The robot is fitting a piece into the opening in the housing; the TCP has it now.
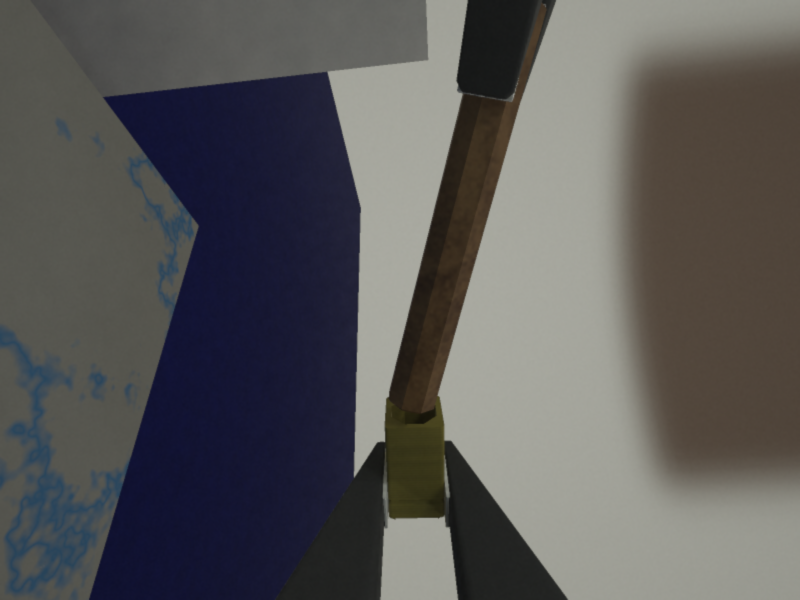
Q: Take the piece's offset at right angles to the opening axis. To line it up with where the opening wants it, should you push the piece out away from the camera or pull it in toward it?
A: Push out

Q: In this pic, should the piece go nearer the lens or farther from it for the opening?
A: Farther

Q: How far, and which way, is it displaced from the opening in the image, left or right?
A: 1 mm left

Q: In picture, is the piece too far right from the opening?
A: No

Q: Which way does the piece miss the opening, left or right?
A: left

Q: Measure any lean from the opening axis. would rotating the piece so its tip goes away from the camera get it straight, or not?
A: yes

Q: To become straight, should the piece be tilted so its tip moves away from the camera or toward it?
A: It should be tilted so its tip moves away from the camera.

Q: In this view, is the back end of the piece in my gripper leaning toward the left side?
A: No

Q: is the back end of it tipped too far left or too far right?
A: right
